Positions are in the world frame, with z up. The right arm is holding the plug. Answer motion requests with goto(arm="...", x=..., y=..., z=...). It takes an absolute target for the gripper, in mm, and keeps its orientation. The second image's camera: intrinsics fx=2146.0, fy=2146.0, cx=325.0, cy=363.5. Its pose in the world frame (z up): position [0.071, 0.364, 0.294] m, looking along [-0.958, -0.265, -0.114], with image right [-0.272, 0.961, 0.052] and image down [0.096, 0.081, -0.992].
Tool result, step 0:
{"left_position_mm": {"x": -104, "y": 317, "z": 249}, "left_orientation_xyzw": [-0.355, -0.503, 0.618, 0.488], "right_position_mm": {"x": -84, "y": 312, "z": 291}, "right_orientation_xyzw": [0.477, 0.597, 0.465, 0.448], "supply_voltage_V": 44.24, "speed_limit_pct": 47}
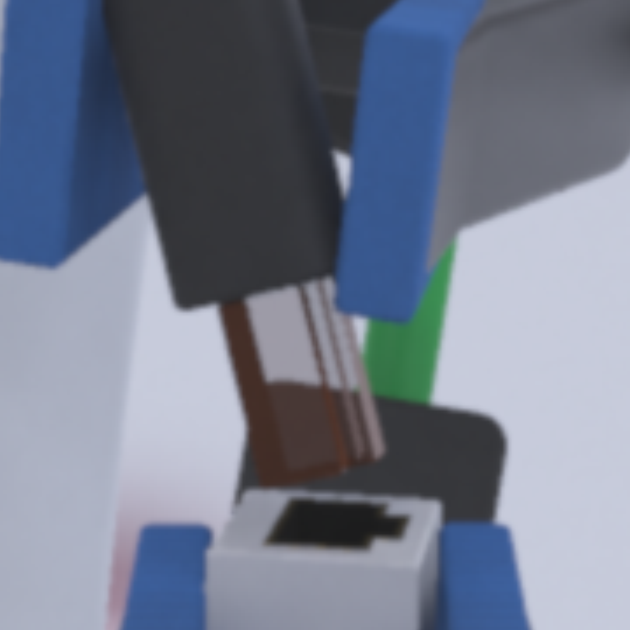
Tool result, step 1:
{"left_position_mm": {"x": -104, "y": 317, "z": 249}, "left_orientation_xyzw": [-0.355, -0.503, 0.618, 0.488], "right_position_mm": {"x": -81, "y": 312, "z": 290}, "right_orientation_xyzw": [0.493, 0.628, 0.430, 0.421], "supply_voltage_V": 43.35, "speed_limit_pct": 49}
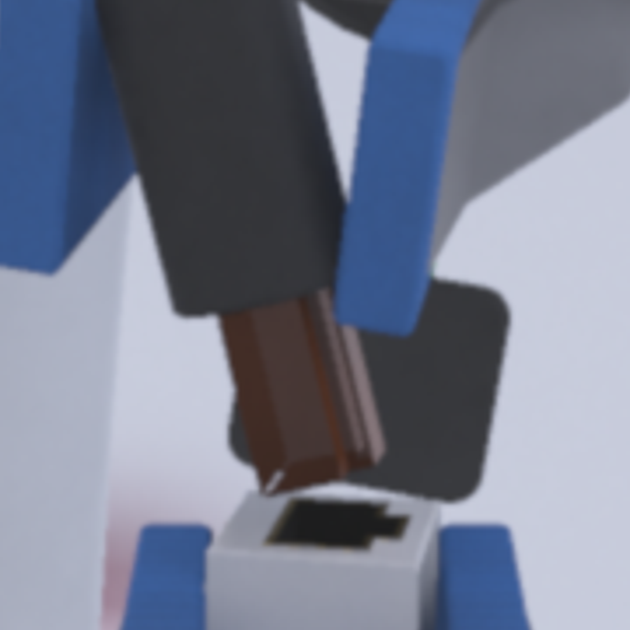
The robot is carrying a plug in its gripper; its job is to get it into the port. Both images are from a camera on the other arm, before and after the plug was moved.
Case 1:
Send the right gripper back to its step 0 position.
goto(arm="right", x=-84, y=312, z=291)
